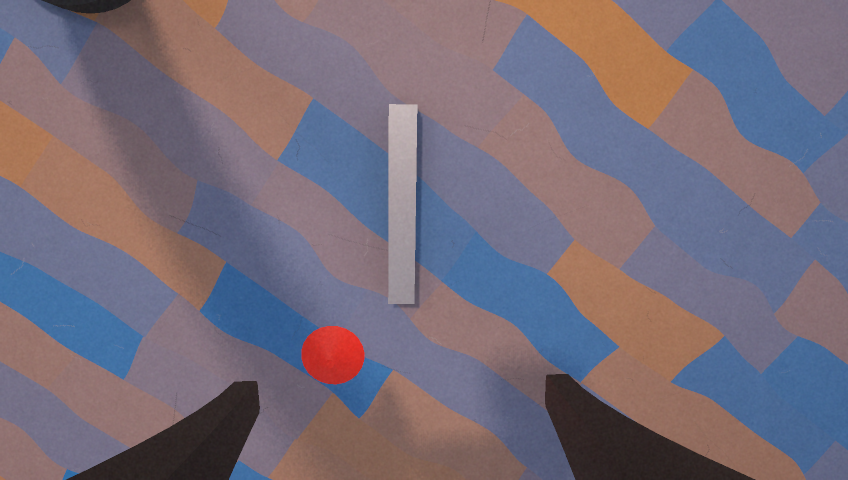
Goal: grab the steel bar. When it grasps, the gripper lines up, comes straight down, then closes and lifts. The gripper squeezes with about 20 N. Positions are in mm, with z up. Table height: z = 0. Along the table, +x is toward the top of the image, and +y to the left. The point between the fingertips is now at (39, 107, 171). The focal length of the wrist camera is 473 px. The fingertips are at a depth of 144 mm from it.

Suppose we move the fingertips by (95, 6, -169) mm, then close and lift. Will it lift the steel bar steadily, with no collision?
Yes.

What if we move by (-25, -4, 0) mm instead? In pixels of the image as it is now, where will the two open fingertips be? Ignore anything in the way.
(277, 469) and (553, 462)

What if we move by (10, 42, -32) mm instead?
(167, 324) and (407, 319)
